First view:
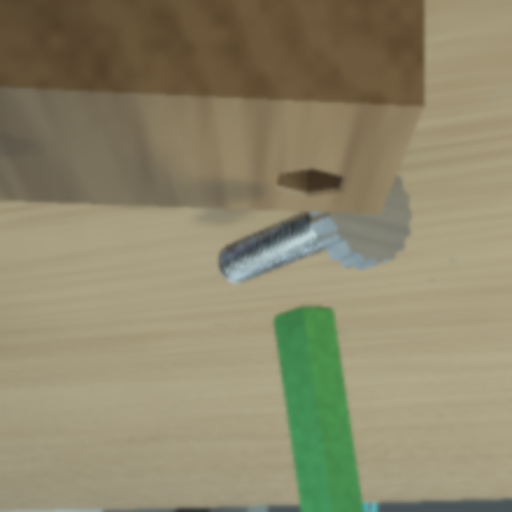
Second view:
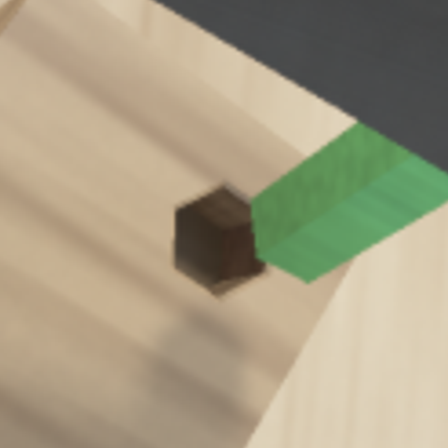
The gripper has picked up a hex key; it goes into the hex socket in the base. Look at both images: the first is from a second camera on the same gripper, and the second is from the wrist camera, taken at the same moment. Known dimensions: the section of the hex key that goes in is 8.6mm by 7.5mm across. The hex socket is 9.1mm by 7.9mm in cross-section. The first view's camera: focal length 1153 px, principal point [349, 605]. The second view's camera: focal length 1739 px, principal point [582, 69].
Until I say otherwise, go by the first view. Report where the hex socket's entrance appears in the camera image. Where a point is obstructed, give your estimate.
[309, 183]
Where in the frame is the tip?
[303, 315]
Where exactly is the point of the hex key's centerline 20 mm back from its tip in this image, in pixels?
[327, 474]
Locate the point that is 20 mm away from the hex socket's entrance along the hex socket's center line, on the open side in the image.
[309, 346]
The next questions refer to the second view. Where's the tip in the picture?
[298, 228]
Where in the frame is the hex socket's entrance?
[222, 241]
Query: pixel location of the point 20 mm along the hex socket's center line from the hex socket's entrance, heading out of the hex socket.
[324, 214]
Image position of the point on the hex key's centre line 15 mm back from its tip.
[388, 169]
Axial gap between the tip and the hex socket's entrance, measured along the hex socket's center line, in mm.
16.2 mm
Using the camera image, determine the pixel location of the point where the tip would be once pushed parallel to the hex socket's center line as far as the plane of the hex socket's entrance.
[217, 248]
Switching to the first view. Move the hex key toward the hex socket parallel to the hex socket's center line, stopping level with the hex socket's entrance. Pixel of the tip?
[303, 183]
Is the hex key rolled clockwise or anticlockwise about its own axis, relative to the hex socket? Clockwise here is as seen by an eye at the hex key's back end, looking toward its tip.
anticlockwise
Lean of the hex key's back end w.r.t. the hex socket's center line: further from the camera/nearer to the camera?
nearer
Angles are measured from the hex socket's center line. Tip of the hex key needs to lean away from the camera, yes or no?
No
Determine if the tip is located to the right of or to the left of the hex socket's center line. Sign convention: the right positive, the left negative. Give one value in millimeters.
-0.8
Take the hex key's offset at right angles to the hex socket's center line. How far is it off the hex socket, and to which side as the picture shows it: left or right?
0.8 mm to the left
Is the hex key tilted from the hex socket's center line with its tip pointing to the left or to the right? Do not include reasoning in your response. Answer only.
left
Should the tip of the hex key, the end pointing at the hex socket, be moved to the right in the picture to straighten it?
Yes
